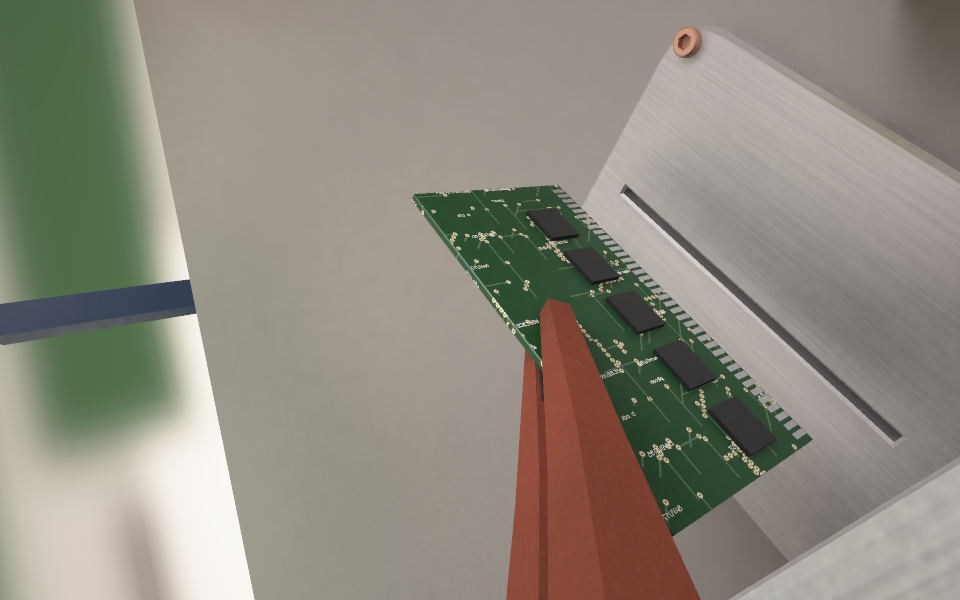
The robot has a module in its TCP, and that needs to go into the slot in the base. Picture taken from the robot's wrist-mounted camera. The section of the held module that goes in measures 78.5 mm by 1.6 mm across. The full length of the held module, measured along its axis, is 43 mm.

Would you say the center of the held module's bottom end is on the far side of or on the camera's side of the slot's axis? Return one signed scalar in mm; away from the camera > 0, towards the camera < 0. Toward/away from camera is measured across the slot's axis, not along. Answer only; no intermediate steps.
7
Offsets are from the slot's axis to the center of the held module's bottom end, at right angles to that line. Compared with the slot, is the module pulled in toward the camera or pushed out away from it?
Pushed out
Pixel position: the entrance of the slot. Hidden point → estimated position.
(738, 295)
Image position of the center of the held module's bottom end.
(663, 293)
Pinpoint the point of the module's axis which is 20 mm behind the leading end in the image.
(602, 310)
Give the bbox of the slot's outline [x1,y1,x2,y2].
[625, 190, 894, 437]
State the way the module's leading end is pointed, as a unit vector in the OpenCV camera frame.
[0.79, -0.16, 0.59]
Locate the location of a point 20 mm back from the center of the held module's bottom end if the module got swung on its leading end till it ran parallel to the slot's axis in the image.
(602, 310)
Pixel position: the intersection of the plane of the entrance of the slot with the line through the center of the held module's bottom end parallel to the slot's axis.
(703, 283)
